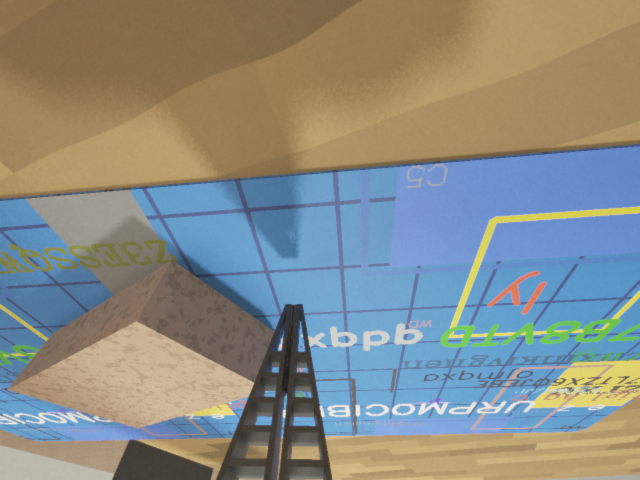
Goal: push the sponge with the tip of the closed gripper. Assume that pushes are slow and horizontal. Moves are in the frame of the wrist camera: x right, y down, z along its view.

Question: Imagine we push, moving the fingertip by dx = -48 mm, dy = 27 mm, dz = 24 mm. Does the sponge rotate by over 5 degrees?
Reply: No

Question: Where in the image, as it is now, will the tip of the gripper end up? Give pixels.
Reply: [199, 350]

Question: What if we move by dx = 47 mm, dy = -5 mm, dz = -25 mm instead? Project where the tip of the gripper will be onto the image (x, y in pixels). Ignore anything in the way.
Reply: [436, 311]

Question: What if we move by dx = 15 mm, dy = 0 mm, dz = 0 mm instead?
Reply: [331, 307]

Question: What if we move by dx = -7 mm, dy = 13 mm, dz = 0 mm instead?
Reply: [278, 340]

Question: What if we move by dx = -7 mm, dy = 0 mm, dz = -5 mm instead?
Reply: [274, 310]
